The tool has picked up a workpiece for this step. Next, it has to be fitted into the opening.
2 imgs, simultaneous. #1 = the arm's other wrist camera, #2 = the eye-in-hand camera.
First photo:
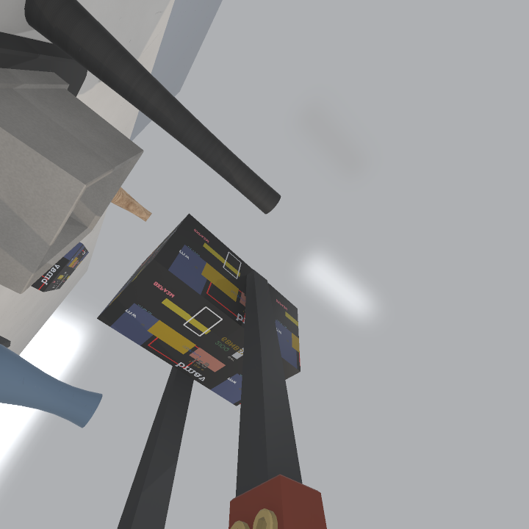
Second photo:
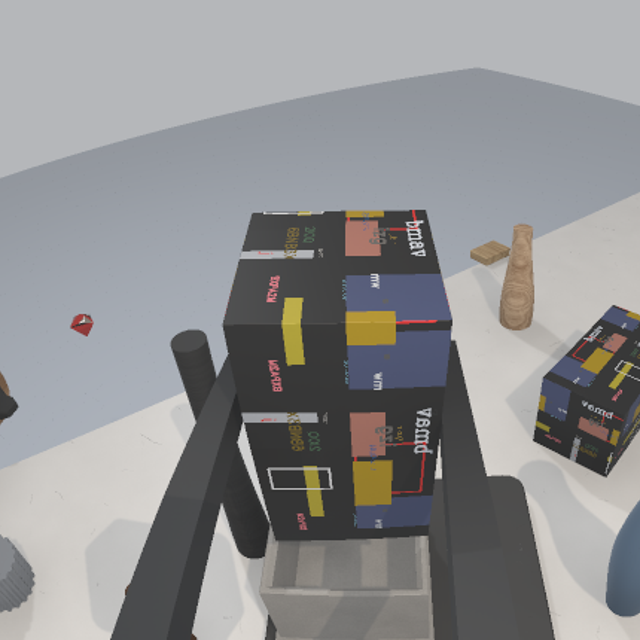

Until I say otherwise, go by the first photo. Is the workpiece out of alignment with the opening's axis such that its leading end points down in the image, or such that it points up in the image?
Up
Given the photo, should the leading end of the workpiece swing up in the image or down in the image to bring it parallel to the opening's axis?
Down
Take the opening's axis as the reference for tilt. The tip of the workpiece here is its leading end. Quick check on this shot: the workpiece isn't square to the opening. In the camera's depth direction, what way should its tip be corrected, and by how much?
Toward the camera, 2°
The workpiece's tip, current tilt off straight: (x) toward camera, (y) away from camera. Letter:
y
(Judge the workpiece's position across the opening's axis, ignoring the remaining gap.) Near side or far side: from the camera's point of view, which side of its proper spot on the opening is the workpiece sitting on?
Far side
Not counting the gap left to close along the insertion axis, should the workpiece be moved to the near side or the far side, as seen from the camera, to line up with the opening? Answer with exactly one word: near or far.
near
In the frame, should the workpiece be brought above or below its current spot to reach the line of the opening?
Above
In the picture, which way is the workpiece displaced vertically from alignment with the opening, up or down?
Down
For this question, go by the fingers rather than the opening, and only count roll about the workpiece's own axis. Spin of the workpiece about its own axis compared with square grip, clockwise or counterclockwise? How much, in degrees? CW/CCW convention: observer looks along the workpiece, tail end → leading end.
Counterclockwise, 5°
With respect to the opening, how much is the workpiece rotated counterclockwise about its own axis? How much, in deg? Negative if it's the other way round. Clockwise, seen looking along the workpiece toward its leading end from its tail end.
4
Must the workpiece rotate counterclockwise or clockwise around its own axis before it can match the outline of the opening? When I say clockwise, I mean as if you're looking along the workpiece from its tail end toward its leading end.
Clockwise
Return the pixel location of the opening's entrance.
[89, 214]
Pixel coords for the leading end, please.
[146, 262]
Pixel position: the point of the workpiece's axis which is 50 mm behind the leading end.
[220, 318]
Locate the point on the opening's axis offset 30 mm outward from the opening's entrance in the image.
[148, 252]
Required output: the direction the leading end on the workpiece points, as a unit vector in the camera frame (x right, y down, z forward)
[-0.70, -0.63, -0.34]
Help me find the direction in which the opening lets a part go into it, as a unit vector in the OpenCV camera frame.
[-0.74, -0.56, -0.38]
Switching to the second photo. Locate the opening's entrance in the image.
[346, 527]
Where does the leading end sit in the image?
[349, 479]
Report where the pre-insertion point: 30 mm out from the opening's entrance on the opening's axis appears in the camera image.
[337, 479]
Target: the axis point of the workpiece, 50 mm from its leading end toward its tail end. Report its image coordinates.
[342, 376]
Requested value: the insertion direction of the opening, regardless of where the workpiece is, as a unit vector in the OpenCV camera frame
[0.00, 0.87, 0.49]
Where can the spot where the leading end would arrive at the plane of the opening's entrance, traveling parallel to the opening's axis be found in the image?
[357, 531]
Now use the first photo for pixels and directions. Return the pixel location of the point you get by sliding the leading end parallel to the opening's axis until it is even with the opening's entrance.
[83, 222]
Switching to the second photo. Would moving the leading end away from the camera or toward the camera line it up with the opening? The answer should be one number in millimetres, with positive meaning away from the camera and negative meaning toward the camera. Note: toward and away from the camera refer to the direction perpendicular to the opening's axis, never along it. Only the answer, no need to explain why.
2.5
